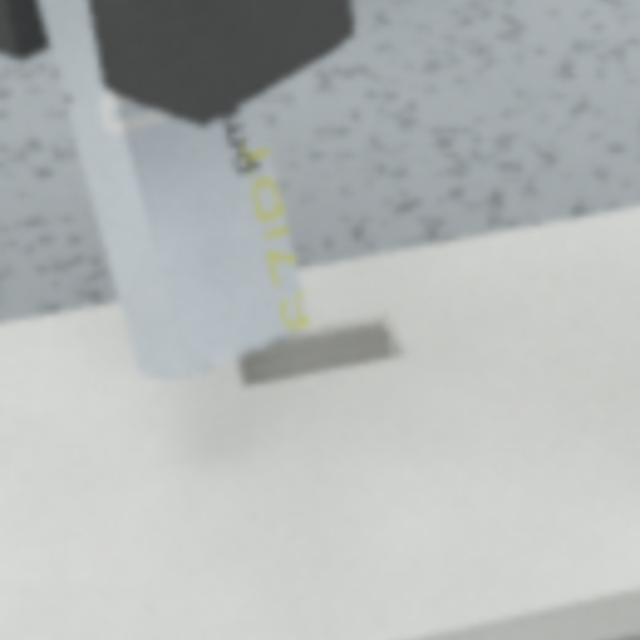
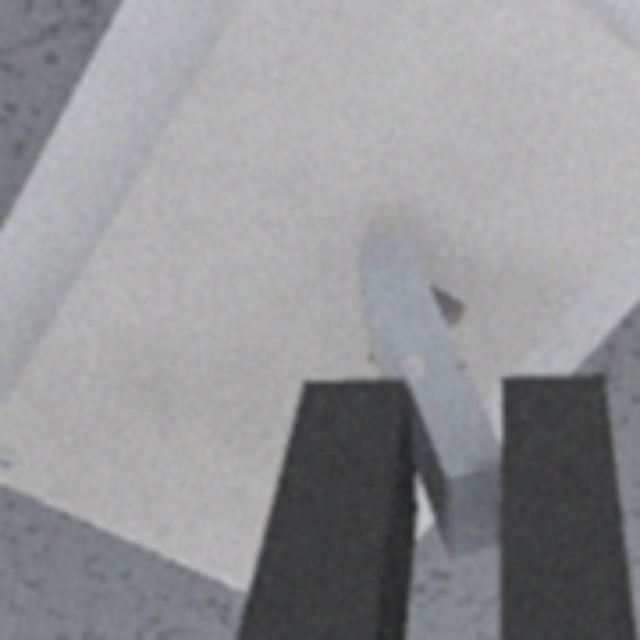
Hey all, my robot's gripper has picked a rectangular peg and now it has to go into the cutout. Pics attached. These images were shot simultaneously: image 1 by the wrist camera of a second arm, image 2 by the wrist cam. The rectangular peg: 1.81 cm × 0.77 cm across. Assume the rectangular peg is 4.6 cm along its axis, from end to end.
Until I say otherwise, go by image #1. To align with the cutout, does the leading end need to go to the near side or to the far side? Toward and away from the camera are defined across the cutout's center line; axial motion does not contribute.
far side
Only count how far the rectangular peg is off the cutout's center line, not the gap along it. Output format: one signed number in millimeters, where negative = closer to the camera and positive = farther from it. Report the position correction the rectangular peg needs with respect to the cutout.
14.4
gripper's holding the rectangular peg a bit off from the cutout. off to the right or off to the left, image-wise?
to the left
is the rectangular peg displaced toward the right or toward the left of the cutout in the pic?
toward the left
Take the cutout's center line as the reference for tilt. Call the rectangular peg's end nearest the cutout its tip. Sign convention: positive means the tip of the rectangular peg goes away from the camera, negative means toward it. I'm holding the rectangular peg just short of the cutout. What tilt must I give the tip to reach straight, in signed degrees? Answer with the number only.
21.4
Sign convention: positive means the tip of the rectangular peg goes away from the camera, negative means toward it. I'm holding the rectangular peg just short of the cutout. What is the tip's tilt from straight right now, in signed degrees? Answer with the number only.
-21.4
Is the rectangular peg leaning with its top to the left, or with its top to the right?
Top to the left
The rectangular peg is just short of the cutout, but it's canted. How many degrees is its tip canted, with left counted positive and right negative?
-6.0°
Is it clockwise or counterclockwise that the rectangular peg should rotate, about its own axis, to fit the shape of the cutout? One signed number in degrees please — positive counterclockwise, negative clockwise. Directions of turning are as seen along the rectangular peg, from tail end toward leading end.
-36.7
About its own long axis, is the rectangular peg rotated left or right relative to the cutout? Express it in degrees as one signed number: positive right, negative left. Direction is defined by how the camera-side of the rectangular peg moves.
36.7
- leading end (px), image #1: (227, 353)
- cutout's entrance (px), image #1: (318, 349)
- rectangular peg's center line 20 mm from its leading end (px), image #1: (180, 168)
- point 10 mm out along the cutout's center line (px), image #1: (309, 276)
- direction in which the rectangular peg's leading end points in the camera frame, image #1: [0.19, 0.92, 0.33]
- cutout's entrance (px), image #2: (417, 333)
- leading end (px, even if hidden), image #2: (382, 281)
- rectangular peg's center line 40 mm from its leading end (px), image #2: (464, 479)
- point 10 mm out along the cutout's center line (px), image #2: (413, 368)
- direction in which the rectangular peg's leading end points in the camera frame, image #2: [-0.35, -0.64, 0.69]
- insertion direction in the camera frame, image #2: [-0.01, -0.54, 0.84]
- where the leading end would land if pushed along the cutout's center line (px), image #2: (389, 246)
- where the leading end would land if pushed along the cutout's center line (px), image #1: (239, 432)
